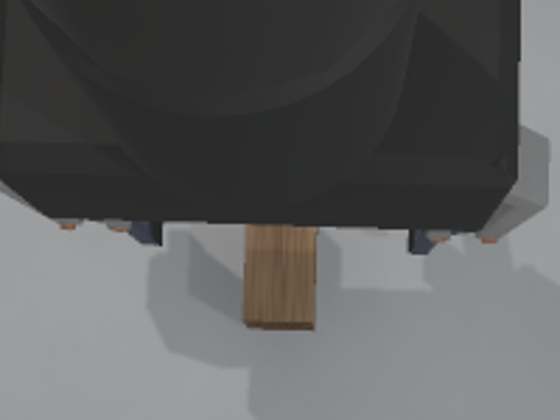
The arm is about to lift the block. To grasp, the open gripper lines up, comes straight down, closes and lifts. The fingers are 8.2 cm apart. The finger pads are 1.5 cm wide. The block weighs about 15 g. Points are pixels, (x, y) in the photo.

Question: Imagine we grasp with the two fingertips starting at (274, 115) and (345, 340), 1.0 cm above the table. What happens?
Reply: It slips out as the fingers close.
